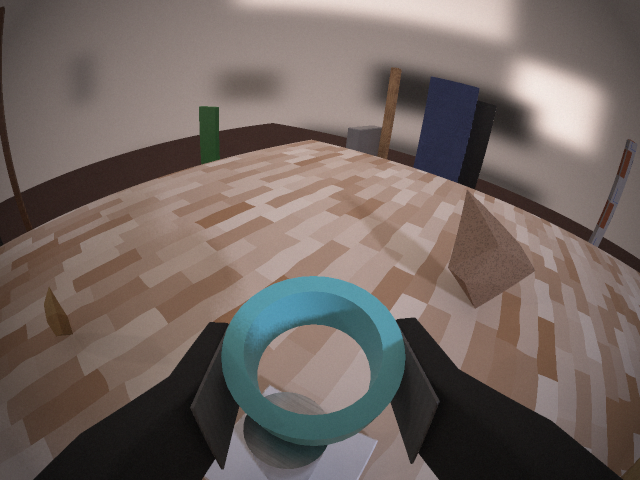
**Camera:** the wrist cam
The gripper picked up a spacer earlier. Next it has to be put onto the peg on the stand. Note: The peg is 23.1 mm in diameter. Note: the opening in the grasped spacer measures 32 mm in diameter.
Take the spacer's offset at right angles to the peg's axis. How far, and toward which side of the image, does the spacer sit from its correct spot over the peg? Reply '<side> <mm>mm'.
right 5.7mm
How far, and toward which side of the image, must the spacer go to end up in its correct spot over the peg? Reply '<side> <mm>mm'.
left 5.7mm
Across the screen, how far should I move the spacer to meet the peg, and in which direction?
5.7 mm to the left
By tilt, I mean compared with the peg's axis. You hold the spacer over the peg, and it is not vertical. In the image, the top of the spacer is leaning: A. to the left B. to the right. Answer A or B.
A
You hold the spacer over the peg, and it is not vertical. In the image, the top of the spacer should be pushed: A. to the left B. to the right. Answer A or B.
B
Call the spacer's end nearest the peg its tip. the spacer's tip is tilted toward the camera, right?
no
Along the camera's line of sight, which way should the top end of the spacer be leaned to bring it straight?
Away from the camera
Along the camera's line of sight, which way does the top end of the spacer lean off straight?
Toward the camera
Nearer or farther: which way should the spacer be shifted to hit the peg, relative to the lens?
Nearer
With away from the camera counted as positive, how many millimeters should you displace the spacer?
-16.2 mm
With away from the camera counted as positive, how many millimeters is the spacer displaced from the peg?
16.2 mm
